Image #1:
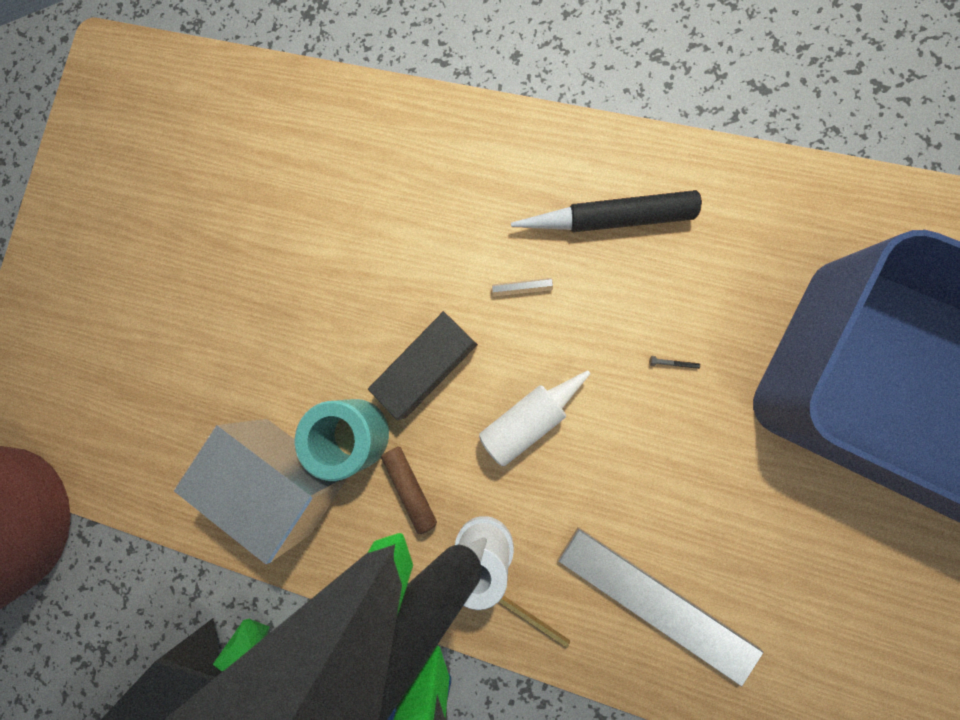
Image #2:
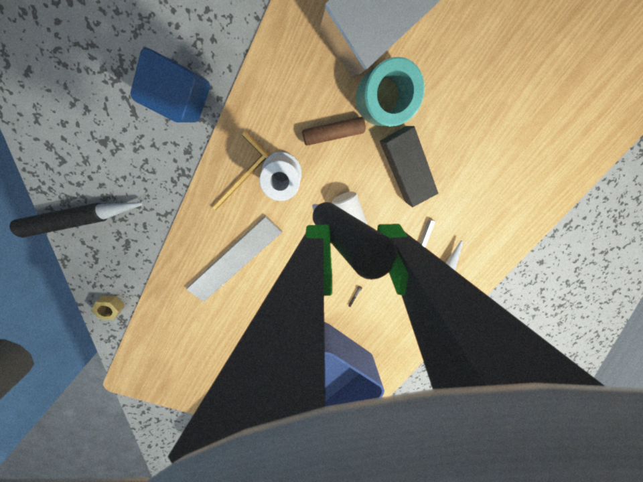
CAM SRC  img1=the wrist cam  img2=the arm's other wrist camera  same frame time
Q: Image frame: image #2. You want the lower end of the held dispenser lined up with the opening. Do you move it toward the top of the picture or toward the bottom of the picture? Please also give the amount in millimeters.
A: up, 11.6 mm

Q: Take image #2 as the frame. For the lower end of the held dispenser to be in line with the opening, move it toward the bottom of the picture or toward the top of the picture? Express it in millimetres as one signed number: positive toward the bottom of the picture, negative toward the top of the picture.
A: -11.6

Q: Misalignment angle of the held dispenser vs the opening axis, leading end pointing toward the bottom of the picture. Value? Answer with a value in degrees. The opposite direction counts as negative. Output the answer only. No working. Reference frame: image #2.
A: 7

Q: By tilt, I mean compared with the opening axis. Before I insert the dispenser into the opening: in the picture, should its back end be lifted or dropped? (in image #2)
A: Dropped

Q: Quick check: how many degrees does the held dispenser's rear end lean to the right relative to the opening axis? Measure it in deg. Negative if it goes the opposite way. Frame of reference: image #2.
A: 7

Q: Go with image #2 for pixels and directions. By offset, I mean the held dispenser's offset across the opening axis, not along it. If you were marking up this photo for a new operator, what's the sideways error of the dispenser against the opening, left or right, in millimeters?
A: Right, 21.3 mm
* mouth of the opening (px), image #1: [476, 578]
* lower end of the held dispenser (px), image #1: [484, 540]
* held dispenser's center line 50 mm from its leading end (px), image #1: [440, 591]
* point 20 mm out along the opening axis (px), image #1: [471, 603]
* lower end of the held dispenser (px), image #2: [313, 205]
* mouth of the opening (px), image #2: [279, 181]
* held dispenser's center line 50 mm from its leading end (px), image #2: [335, 223]
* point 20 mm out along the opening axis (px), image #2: [278, 188]
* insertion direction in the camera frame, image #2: [-0.09, -0.40, 0.91]
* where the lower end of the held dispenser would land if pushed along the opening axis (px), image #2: [312, 197]
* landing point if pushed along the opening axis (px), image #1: [488, 523]
